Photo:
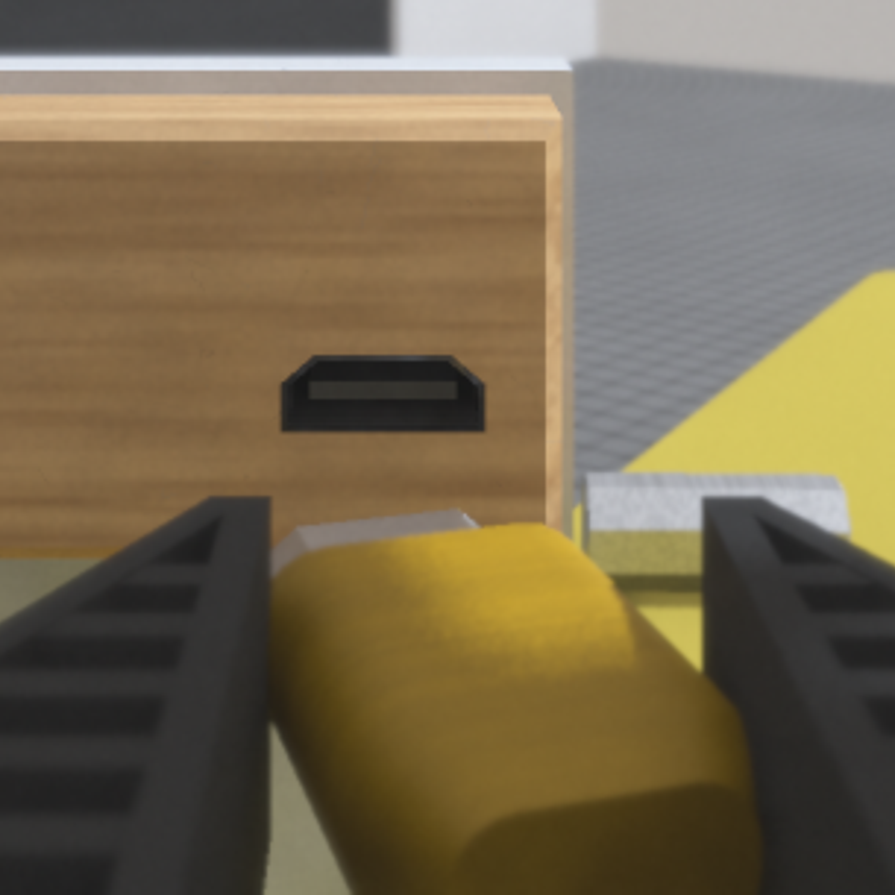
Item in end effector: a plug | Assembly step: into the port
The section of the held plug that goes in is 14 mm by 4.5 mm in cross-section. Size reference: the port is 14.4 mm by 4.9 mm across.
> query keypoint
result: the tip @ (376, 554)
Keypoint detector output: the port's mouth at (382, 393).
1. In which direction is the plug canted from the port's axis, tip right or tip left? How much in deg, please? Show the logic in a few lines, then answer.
Tip at (376, 554)
30 mm back along its center line: (568, 826)
If it were straight, that would be at (365, 833)
The difference has a component of 204.0 px right
At about 23.55 px/mm, that's 204.0 / 23.55 = 8.7 mm
Its tail end leans asin(8.7 / 30) = 17° that way, so its tip points left
Final answer: left, 17 deg
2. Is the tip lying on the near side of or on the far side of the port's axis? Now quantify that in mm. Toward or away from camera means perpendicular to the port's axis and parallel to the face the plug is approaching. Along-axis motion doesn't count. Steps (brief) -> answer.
Tip at (376, 554), port at (382, 393)
Gap along the axis ≈ 31.1 mm
Pushed straight in, it lands at (382, 393)
Its miss has a component of 0.2 px to the near side
Scale that way ≈ 13.22 px/mm
Offset = 0.2 / 13.22 = 0.0 mm
Final answer: 0.0 mm
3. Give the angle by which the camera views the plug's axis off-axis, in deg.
27 deg
